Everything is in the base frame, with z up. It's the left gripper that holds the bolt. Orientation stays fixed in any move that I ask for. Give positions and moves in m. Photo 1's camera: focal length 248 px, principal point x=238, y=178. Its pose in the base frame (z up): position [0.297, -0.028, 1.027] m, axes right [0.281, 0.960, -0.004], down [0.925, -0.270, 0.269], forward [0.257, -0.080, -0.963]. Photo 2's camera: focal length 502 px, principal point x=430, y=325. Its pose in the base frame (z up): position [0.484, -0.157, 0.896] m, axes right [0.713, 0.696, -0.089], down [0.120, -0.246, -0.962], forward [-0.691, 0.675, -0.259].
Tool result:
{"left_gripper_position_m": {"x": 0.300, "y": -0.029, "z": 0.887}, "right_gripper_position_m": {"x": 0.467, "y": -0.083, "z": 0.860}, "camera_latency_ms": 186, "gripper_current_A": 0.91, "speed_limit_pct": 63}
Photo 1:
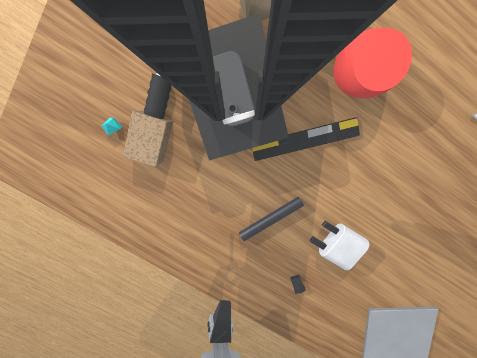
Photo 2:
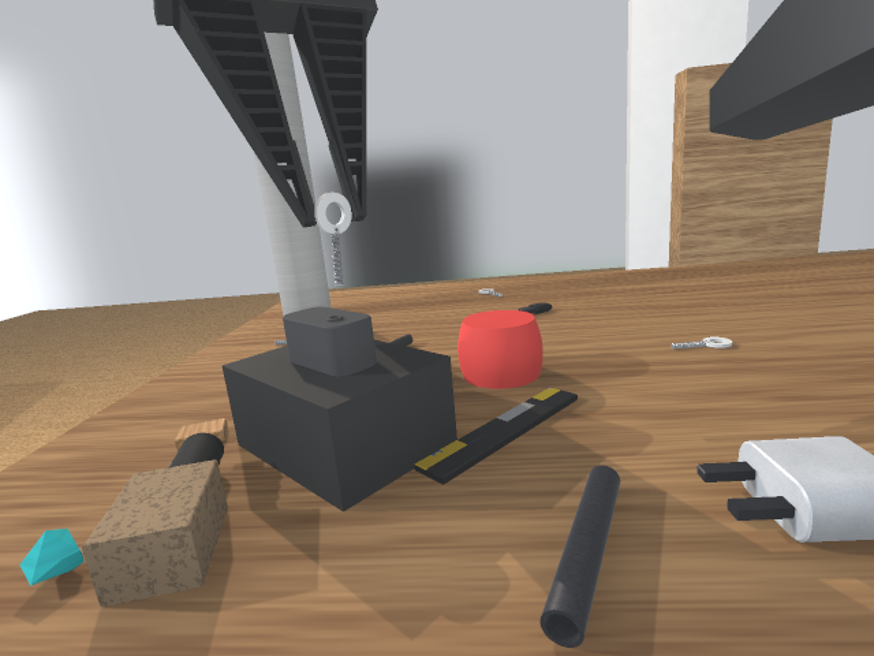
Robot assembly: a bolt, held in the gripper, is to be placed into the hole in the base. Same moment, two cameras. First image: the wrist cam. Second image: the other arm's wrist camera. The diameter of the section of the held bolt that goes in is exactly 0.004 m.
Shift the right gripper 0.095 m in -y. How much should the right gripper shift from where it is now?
{"x": 0.000, "y": -0.095, "z": 0.000}

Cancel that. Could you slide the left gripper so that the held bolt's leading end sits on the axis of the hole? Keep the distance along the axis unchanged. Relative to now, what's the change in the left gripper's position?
{"x": -0.005, "y": -0.001, "z": 0.000}

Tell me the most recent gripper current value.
0.91 A
